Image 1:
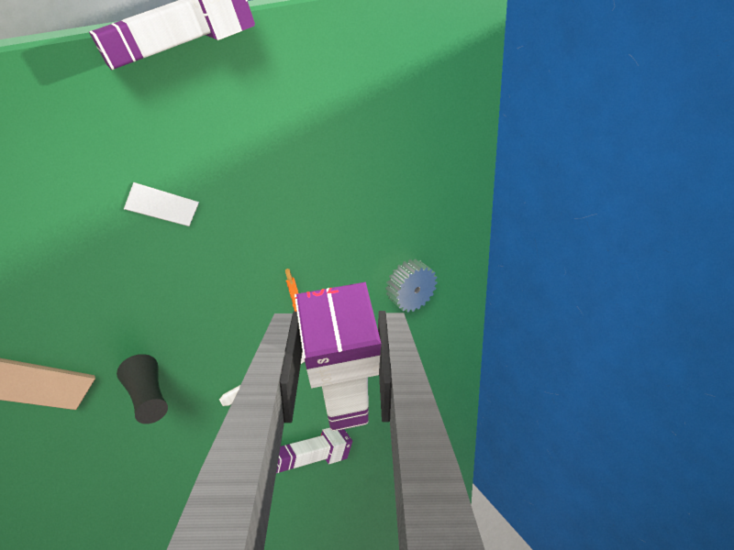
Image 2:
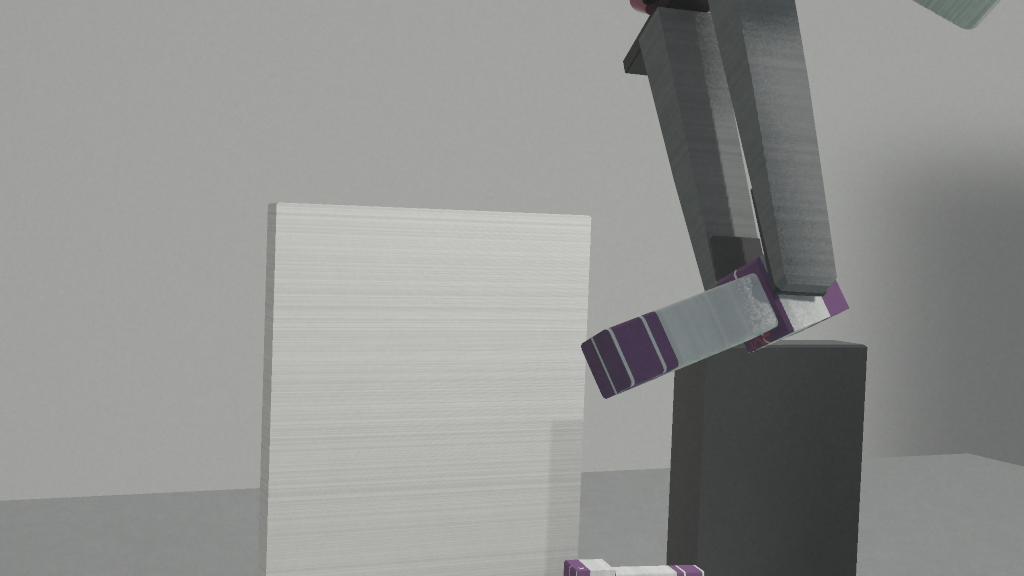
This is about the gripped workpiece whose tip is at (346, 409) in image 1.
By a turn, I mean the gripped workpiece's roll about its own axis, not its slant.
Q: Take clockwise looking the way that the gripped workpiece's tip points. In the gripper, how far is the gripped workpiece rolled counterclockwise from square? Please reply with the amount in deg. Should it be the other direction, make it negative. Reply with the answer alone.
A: 11
